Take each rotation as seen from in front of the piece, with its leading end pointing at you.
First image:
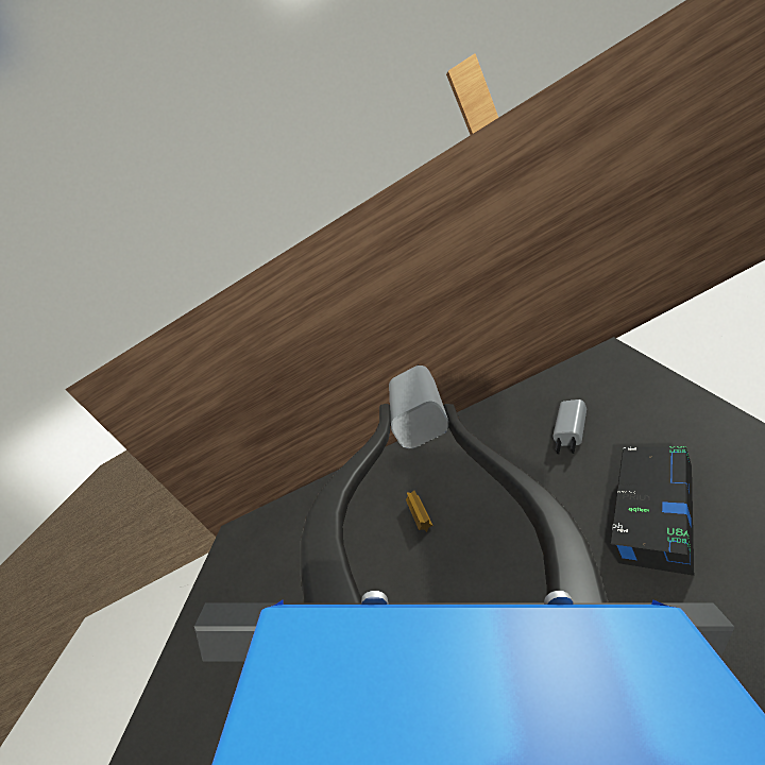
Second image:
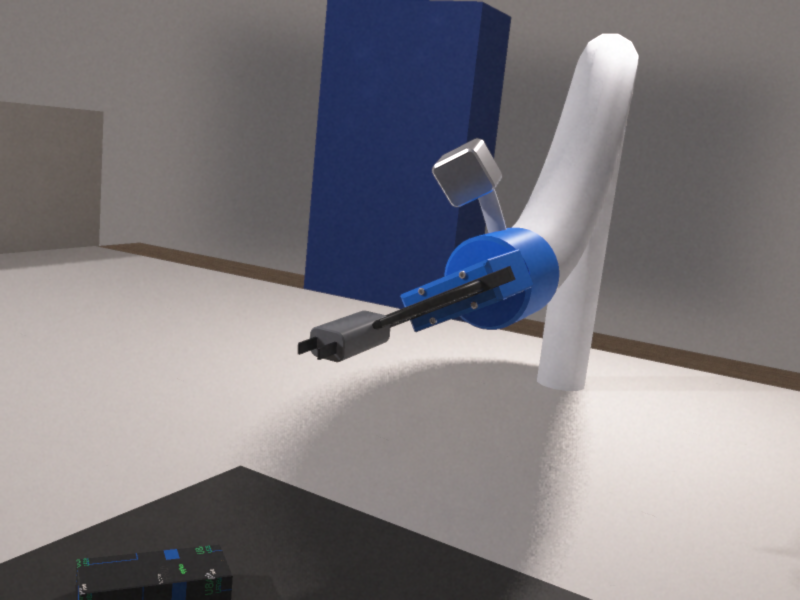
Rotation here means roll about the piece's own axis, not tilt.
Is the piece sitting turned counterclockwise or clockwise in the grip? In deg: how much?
29° clockwise
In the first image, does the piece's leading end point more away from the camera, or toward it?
away
